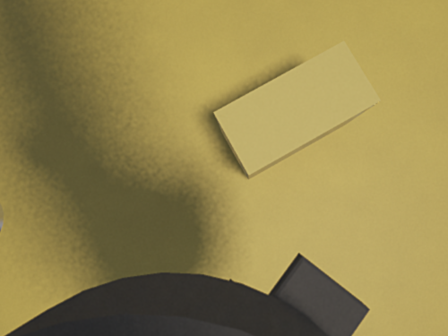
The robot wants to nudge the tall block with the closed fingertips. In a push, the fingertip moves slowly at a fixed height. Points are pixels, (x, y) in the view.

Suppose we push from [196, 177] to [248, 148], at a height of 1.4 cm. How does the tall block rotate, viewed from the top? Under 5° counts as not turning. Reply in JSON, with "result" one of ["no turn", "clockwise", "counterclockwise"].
{"result": "no turn"}
